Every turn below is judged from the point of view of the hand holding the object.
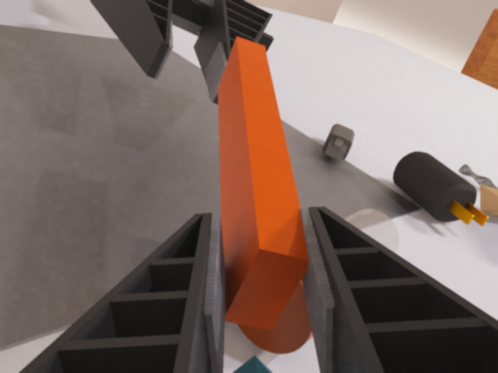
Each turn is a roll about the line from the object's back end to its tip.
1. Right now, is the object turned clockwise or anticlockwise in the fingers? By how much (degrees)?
23 deg clockwise

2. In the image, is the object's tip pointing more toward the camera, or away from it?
away
